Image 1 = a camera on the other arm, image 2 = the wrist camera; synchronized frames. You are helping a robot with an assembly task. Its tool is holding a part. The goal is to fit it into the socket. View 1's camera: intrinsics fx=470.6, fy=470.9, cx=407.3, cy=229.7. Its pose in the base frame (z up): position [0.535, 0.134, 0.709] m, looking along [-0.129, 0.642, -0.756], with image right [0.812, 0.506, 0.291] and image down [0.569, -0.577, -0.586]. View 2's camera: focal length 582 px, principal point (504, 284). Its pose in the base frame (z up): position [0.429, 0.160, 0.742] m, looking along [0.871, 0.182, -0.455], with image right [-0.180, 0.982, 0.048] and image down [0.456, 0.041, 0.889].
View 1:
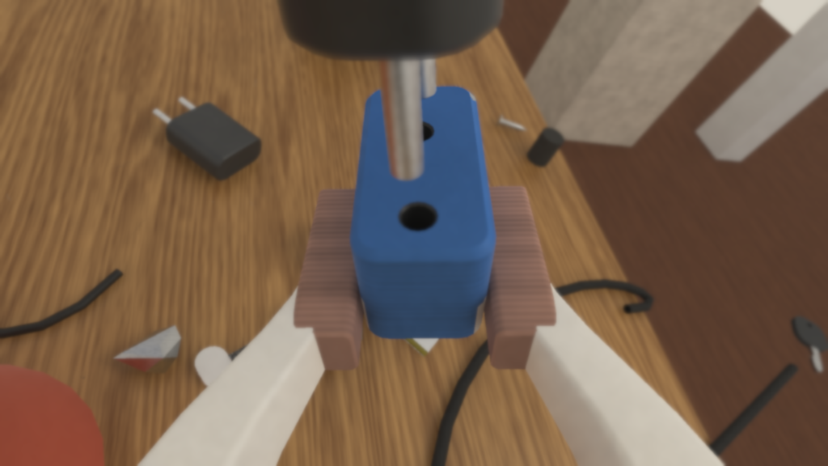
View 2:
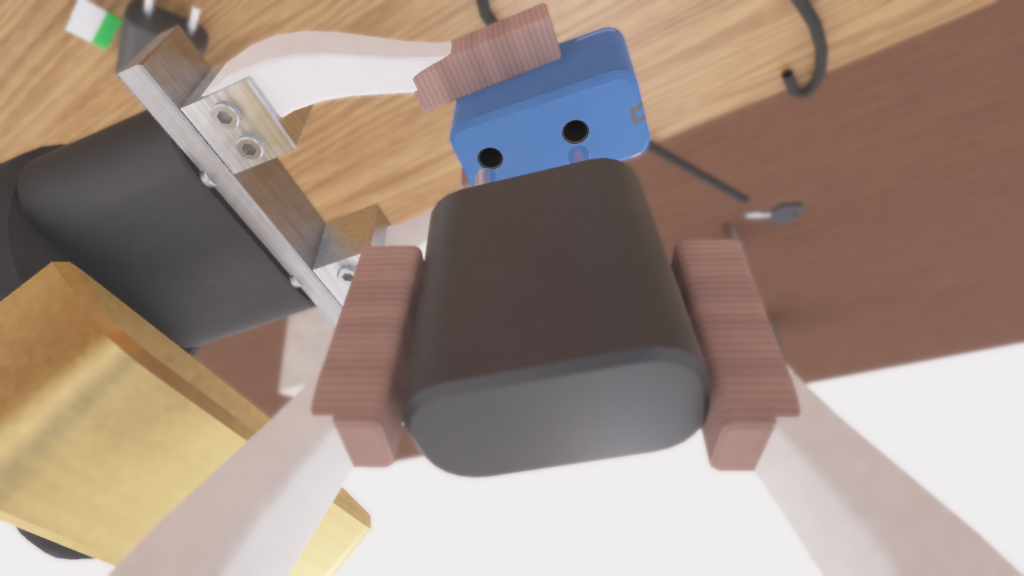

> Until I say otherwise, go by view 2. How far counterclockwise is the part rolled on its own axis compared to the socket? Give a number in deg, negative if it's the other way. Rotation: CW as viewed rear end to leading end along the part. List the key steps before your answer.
Across its leading end, its midline runs from (476, 178) to (588, 151)
Matched to the socket, that would run from (478, 183) to (587, 146)
So it's rolled about 6° clockwise
Answer: -6
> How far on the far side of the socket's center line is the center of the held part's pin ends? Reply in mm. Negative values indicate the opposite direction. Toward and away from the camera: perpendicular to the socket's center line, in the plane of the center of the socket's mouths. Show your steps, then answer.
View 2: leading end at (531, 165), socket at (532, 145)
View 1: leading end at (415, 128), socket at (417, 170)
Let g be the gap along the axis, d the offset away from view 2's camera, and s the offset to the right in view 2
s ≈ -0.1 mm
In view 2 it looks 3.8 mm out along the axis: 0.52 g + 0.86 d = 3.8
In view 1 it looks 5.7 mm out along the axis: 0.74 g - 0.22 d + 0.64 s = 5.7
Solving: g = 7.7 mm, d = -0.2 mm
Answer: -0.2
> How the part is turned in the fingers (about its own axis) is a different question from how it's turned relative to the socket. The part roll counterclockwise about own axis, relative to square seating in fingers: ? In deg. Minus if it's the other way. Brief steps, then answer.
Across its leading end, its midline runs from (476, 178) to (588, 151)
Square in the fingers, that would run from (474, 168) to (589, 161)
So it's rolled about 11° counterclockwise
Answer: 11
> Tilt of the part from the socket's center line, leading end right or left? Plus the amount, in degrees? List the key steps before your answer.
Leading end at (531, 165)
50 mm back along its center line: (549, 351)
If it were straight, that would be at (532, 362)
The difference has a component of 16.6 px right
At about 7.22 px/mm, that's 16.6 / 7.22 = 2.3 mm
Its rear end leans asin(2.3 / 50) = 3° that way, so its leading end points left
Answer: left, 3°
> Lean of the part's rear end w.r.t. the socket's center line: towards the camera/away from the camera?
towards
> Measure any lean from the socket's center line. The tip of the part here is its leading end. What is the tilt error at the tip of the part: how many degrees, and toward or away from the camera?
3° away from the camera
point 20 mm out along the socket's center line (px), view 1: (415, 46)
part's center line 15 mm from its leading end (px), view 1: (408, 21)
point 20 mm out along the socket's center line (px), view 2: (532, 202)
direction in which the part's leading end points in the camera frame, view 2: [-0.01, -0.66, 0.75]
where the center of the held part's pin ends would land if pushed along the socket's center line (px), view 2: (531, 144)
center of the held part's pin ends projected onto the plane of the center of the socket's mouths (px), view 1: (416, 170)
